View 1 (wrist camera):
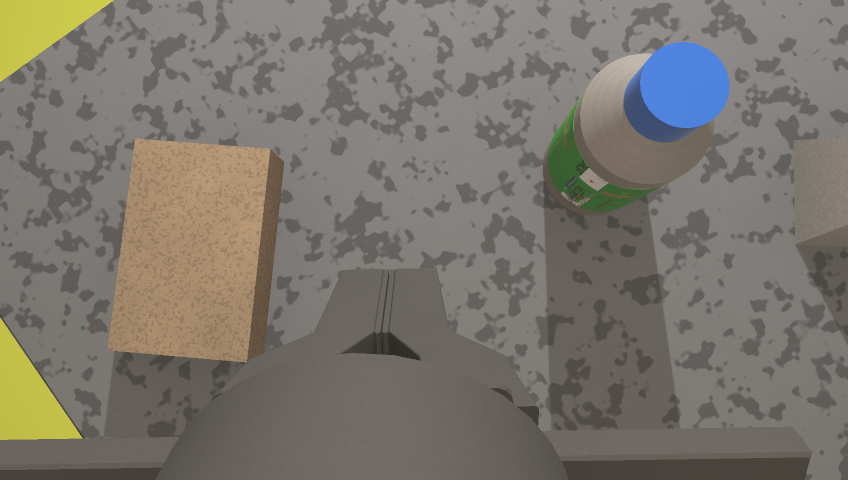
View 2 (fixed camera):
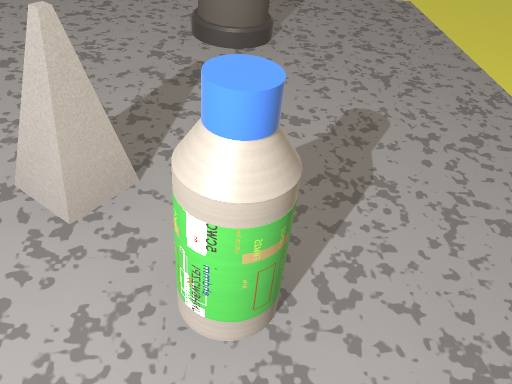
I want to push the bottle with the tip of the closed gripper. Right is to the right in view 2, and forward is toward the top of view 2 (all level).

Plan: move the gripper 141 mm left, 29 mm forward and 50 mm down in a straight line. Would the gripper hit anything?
No.
